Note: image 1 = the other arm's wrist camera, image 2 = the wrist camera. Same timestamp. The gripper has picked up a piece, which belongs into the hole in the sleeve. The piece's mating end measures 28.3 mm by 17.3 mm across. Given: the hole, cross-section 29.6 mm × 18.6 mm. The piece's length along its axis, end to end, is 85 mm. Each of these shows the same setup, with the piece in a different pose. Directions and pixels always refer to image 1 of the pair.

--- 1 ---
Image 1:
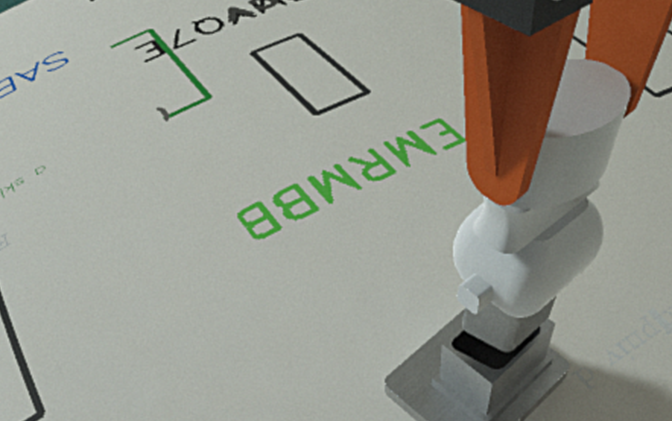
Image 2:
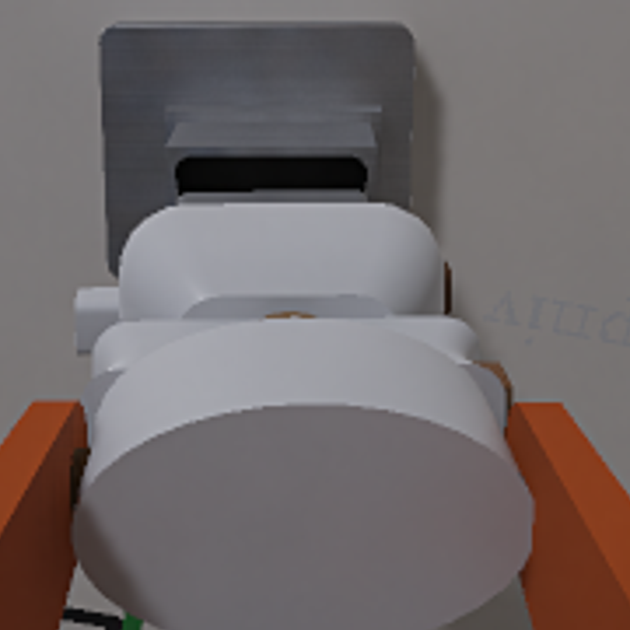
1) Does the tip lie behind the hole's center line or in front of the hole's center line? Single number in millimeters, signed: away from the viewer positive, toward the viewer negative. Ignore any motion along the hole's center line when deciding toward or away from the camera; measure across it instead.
-0.9
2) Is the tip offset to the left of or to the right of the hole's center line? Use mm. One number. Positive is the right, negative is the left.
2.1
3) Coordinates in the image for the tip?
(509, 319)
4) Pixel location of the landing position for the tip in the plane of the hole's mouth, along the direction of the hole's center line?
(505, 336)

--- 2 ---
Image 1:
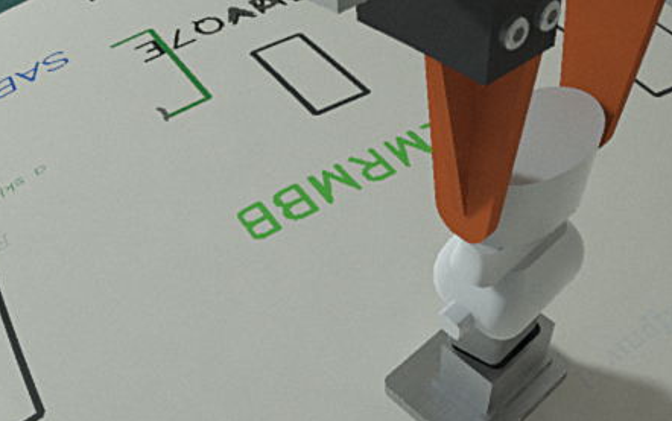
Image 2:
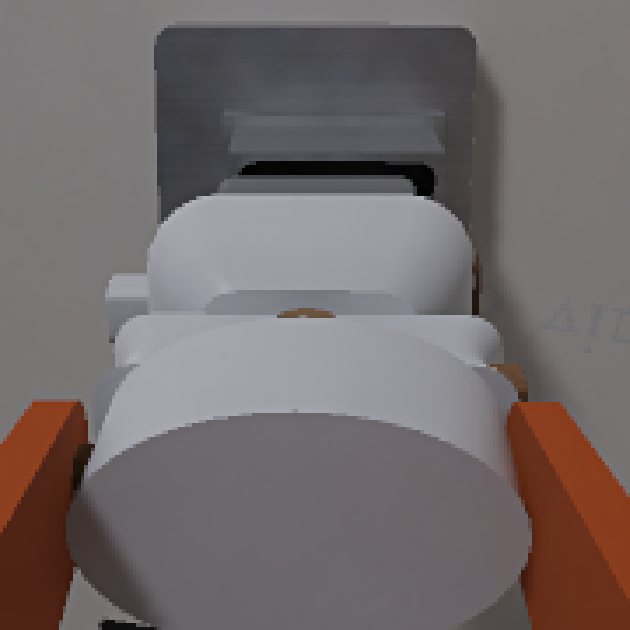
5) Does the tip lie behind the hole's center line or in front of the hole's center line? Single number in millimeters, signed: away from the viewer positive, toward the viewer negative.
-2.5
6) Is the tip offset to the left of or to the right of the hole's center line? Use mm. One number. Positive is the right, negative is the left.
-1.5
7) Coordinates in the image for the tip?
(495, 329)
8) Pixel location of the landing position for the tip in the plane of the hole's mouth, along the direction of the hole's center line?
(494, 338)

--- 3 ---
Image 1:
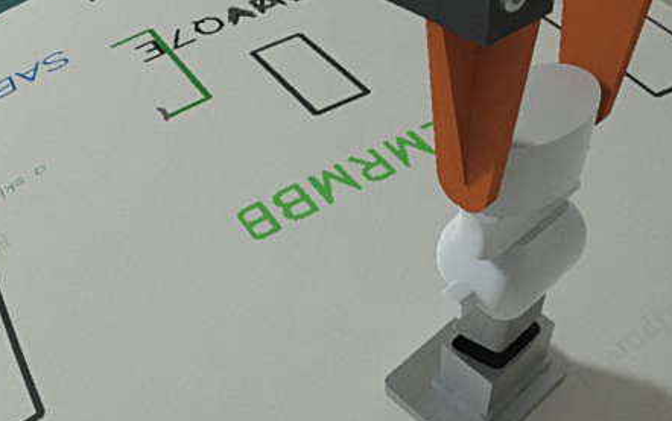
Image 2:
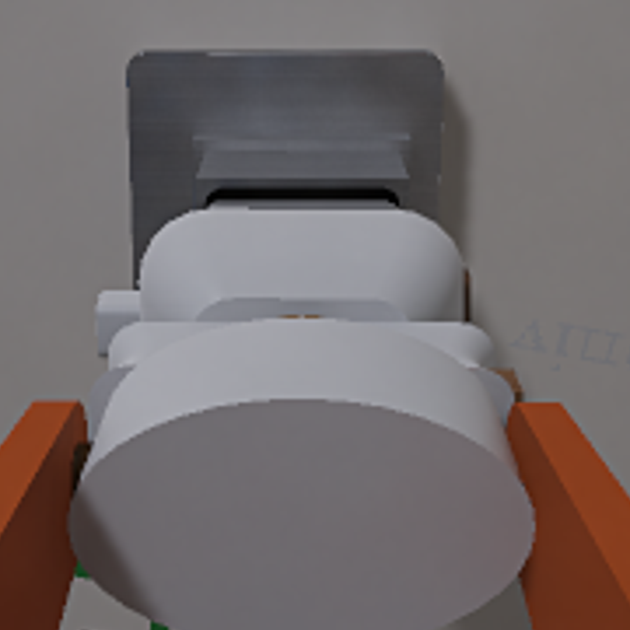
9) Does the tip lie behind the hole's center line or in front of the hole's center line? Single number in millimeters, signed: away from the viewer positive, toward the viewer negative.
0.3
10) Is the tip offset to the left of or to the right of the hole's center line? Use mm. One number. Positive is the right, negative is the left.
-0.5
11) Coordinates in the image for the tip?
(500, 318)
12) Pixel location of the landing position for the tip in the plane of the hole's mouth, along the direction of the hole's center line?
(498, 332)

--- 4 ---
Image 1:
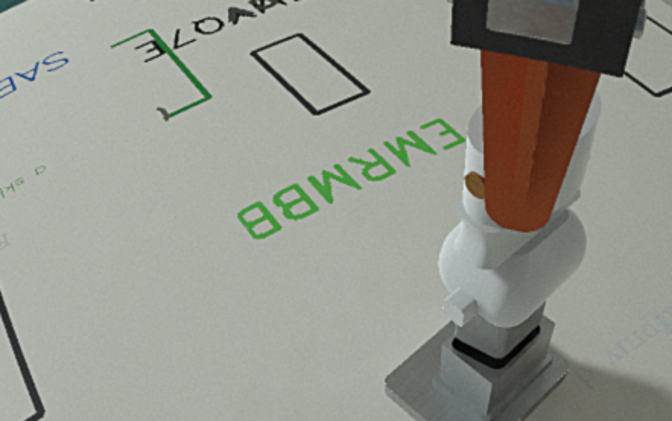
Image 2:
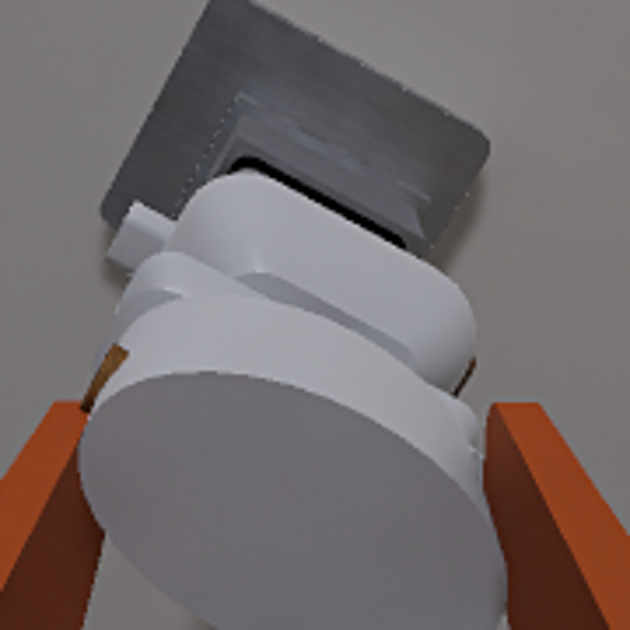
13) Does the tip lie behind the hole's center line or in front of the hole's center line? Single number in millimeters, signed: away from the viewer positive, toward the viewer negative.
0.2
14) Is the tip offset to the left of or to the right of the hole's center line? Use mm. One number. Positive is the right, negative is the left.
0.1
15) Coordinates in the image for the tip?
(501, 325)
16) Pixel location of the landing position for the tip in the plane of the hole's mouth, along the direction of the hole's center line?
(500, 332)
